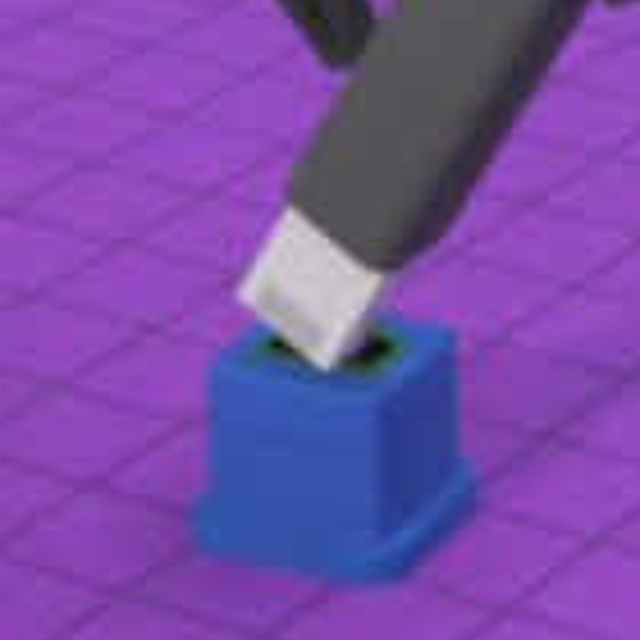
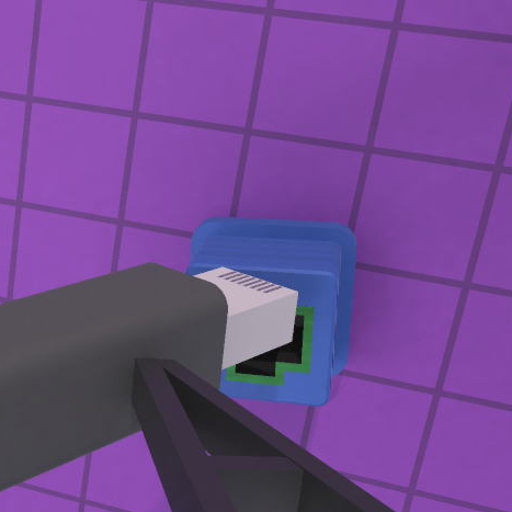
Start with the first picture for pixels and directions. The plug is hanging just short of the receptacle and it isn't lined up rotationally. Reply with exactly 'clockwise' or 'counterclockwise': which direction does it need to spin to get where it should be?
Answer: counterclockwise

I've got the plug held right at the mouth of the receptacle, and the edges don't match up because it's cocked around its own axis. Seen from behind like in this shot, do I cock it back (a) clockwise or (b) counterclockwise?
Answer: b

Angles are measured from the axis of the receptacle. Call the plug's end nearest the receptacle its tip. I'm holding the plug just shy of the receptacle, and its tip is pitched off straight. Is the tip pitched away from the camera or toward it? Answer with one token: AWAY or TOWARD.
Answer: AWAY

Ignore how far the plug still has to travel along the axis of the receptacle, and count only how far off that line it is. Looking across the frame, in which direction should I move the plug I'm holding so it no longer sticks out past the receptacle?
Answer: To the right.

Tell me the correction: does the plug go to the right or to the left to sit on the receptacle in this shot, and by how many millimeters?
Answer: To the right, 3.3 millimeters

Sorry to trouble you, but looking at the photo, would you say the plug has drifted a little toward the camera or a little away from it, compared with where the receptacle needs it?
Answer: toward

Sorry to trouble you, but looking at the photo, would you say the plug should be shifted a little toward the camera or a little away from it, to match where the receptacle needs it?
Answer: away

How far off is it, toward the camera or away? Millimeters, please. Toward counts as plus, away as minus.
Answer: +5.4 mm

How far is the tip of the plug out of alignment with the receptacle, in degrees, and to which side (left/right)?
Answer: 26 degrees, left

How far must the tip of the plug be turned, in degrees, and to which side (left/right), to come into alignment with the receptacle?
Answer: 26 degrees, right
